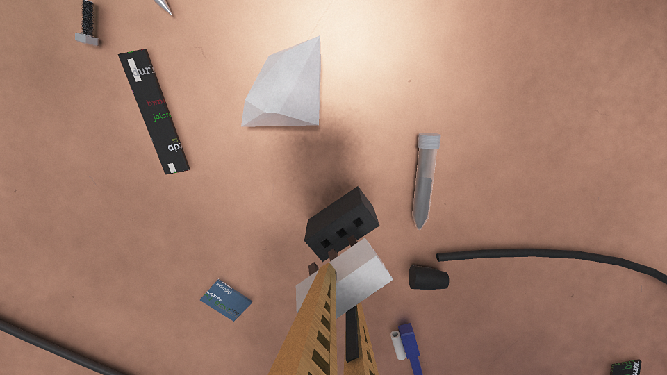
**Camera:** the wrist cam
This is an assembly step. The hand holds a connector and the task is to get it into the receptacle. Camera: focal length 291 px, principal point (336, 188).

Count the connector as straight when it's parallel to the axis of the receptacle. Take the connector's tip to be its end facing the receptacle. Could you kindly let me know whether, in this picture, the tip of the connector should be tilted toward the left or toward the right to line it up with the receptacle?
The tip should be tilted toward the right.
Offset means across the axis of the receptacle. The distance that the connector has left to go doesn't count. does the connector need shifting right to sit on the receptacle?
yes
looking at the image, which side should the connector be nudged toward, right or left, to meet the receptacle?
right
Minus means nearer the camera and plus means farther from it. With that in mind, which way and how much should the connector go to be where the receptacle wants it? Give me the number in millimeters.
+4.5 mm
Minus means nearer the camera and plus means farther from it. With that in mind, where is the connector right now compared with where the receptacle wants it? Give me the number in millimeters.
-4.5 mm
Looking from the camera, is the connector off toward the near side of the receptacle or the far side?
Near side
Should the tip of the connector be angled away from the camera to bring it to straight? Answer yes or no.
no
